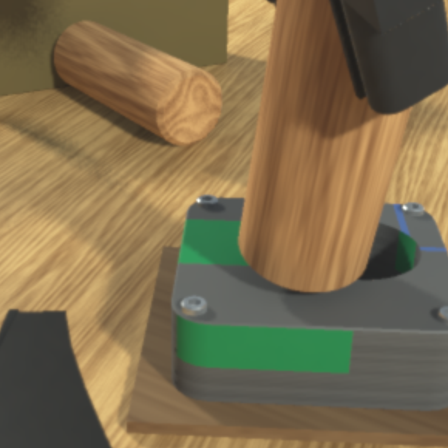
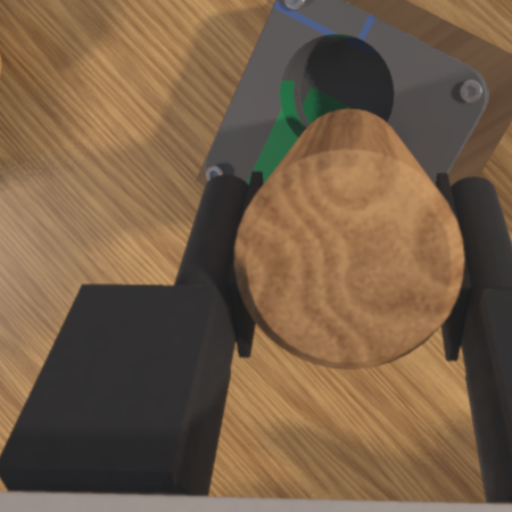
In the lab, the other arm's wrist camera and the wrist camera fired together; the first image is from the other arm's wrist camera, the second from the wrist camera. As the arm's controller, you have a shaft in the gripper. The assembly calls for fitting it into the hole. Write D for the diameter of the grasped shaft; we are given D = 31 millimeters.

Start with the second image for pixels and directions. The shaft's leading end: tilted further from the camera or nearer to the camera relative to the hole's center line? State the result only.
further
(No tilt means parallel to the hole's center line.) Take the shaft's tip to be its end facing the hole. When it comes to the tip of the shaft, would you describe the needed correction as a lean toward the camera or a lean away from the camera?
Toward
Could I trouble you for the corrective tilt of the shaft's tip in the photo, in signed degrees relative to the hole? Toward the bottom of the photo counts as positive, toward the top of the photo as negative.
+5°
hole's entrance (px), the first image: (354, 247)
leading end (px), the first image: (301, 252)
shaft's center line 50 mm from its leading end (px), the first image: (342, 71)
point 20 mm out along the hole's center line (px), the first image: (362, 175)
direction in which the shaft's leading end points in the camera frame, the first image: [-0.11, 0.77, 0.63]
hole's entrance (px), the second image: (335, 94)
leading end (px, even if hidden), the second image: (349, 164)
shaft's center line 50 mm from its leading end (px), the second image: (349, 201)
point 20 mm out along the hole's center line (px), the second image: (314, 96)
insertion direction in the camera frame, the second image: [0.27, -0.17, 0.95]
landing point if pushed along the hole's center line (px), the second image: (353, 162)
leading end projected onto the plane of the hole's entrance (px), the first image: (300, 271)
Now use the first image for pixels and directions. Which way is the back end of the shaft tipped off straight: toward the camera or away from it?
The back end is tipped toward the camera.
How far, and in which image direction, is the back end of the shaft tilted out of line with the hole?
7° to the right
